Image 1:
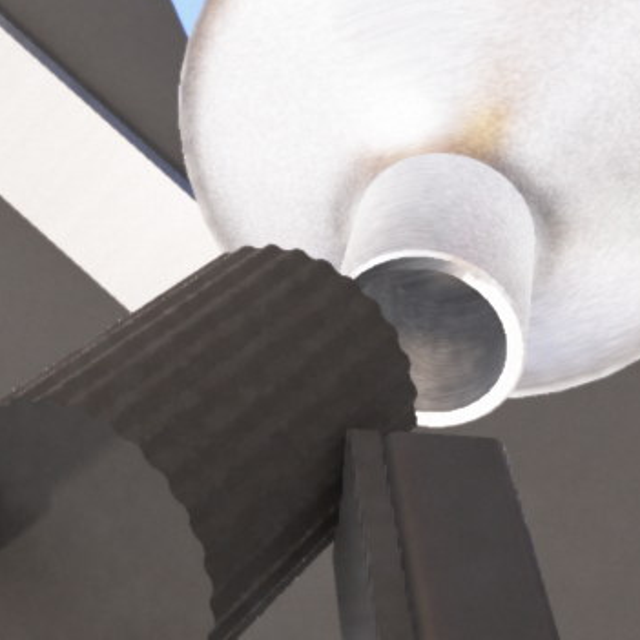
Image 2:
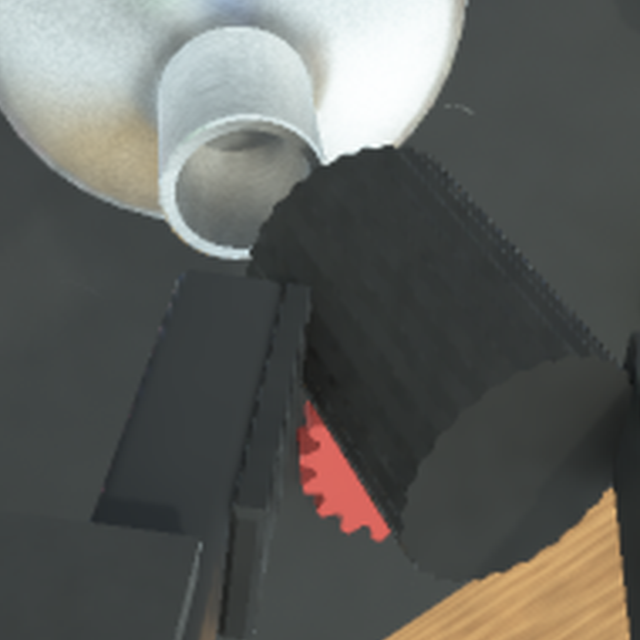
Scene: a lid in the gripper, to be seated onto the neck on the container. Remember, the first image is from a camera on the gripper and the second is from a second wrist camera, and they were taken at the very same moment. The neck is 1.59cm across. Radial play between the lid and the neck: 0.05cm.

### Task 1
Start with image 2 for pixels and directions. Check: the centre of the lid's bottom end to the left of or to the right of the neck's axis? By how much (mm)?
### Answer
Right, 9.1 mm
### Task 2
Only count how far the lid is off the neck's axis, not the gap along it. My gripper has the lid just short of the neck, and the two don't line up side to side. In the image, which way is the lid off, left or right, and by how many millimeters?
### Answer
Right, 9.1 mm
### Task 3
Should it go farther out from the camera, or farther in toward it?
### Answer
Farther in toward the camera, 2.3 mm.
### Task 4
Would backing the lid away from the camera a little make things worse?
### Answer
Yes
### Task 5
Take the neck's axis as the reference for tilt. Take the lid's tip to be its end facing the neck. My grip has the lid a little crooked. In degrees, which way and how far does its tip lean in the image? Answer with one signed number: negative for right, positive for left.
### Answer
18°
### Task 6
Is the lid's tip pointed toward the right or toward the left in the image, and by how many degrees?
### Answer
Toward the left, 18°
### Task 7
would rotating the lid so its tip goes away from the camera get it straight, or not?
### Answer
yes
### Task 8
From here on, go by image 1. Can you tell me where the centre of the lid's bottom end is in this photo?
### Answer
[290, 376]
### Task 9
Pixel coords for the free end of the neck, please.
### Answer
[424, 341]
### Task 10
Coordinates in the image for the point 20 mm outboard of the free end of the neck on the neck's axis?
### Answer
[397, 490]
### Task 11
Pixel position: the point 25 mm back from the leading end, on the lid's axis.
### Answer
[104, 529]
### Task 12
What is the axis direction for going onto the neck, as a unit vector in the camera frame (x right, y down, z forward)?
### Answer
[0.26, -0.29, 0.92]
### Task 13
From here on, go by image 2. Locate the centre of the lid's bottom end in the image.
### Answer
[354, 244]
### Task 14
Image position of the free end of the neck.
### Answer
[244, 190]
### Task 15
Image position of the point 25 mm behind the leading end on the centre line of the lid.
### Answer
[498, 436]
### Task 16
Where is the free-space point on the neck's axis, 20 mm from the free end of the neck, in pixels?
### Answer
[258, 323]
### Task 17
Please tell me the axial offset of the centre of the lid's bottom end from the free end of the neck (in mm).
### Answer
8.7 mm
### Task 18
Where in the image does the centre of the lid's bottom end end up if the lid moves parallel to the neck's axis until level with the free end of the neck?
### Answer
[343, 192]
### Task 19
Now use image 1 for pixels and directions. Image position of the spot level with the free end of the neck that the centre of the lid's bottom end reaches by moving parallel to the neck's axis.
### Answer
[308, 319]
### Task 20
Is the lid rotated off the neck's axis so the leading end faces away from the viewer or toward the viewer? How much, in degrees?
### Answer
Away, 1°
